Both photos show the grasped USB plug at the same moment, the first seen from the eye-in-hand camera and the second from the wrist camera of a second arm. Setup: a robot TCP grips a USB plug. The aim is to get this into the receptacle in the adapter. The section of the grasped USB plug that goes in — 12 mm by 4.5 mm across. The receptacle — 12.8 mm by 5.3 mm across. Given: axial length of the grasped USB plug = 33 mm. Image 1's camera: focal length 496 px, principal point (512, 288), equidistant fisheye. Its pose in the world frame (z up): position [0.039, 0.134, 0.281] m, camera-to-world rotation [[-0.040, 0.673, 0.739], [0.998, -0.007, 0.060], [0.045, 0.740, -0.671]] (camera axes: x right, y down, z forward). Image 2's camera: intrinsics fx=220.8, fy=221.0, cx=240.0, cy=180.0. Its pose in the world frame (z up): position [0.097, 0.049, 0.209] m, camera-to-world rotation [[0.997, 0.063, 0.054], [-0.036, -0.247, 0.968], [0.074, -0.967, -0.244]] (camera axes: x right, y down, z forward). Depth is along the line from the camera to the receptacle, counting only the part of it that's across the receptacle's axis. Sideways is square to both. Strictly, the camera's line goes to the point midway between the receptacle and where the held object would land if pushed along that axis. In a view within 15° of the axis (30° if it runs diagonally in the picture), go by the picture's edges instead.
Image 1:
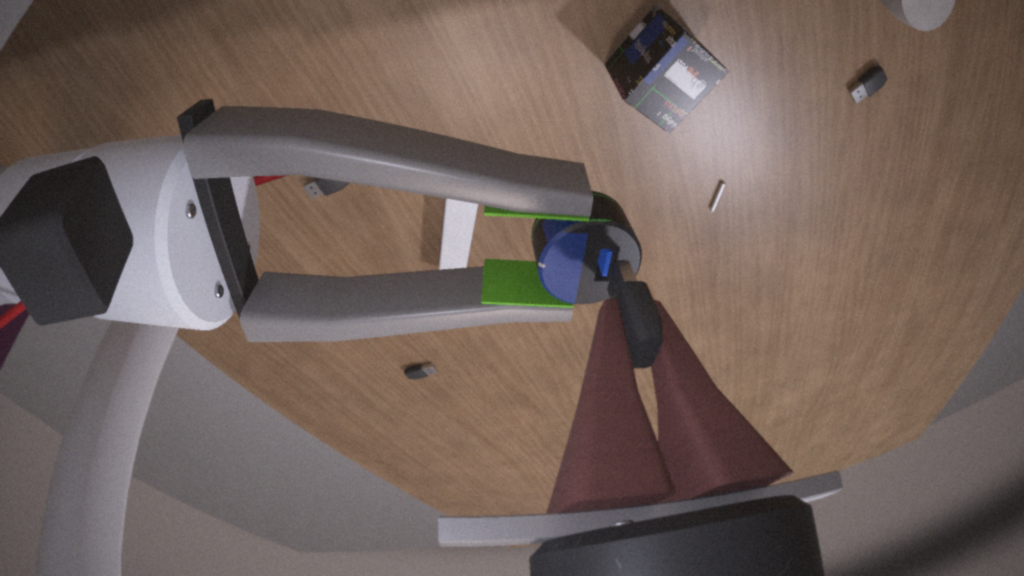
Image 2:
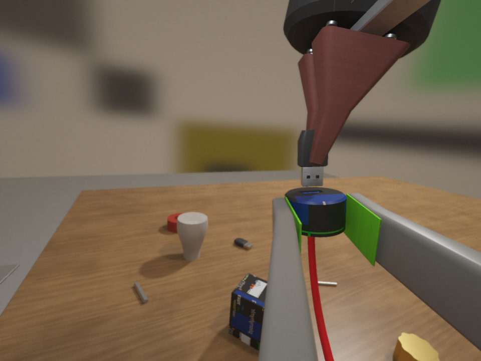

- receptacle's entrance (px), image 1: (605, 265)
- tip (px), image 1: (617, 274)
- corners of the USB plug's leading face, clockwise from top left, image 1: (615, 259), (629, 259), (619, 289), (606, 289)
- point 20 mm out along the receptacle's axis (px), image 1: (621, 309)
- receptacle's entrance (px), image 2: (311, 191)
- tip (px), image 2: (311, 185)
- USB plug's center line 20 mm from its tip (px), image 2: (312, 152)
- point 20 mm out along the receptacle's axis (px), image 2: (311, 157)
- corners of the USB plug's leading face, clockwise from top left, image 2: (300, 184), (320, 184), (323, 186), (302, 186)
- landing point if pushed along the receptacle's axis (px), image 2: (311, 189)
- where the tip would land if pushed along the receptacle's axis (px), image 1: (615, 269)
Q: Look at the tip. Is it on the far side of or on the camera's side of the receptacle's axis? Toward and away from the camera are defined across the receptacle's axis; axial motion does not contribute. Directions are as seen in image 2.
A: far side
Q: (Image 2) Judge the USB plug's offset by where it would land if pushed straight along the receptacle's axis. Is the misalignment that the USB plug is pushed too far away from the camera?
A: Yes
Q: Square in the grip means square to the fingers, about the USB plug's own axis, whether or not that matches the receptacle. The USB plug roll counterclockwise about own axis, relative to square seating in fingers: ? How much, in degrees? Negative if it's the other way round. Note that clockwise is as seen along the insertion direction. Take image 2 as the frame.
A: 0
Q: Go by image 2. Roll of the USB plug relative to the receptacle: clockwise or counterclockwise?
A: clockwise
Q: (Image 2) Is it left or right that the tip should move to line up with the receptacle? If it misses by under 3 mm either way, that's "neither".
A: neither
